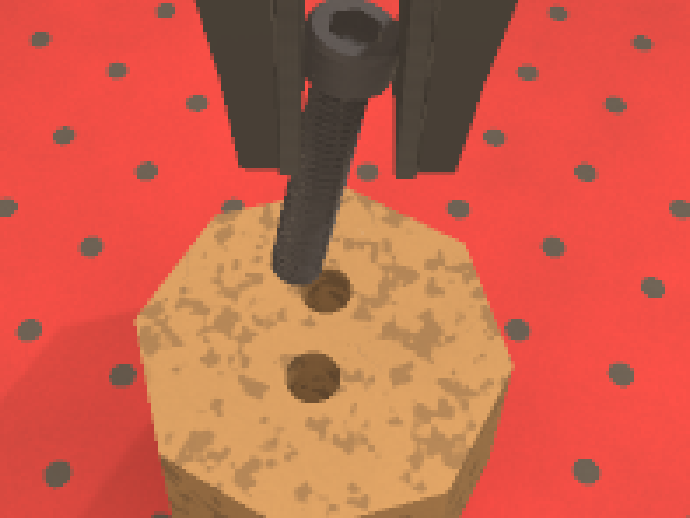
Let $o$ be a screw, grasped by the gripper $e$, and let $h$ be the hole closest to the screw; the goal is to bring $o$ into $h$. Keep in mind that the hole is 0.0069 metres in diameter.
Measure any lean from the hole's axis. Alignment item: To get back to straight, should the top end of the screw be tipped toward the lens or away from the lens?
The top end should be tipped 6° toward the lens.

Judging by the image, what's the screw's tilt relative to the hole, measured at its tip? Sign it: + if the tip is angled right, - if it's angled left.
-9°

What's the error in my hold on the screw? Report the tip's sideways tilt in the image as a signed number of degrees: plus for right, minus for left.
-9°

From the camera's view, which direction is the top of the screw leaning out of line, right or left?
Right

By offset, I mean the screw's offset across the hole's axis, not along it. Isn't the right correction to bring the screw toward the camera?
Yes

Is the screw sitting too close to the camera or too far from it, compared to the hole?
Too far

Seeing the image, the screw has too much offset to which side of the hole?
The left

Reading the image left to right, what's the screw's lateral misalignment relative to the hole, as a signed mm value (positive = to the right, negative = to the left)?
-1.9 mm
